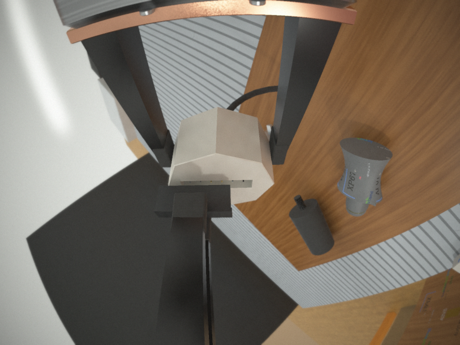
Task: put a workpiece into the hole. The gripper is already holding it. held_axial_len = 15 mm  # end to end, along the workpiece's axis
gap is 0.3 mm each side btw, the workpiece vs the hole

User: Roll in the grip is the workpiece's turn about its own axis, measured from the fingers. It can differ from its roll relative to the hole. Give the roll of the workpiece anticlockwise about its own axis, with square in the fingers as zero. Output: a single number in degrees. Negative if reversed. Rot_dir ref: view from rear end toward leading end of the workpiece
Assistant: 0.0
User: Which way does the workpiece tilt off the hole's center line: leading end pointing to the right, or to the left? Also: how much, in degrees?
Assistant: 0.0°
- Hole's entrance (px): (216,184)
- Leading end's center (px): (194,188)
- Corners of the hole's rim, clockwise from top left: (179,181), (252,179), (251,187), (183,188)
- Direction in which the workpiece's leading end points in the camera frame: [0.00, -0.86, 0.52]
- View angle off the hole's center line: 62.0°
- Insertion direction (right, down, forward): [0.00, -0.86, 0.52]
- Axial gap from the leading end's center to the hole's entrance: 3.2 mm
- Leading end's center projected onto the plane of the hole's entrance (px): (195,183)
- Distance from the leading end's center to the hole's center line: 11.8 mm
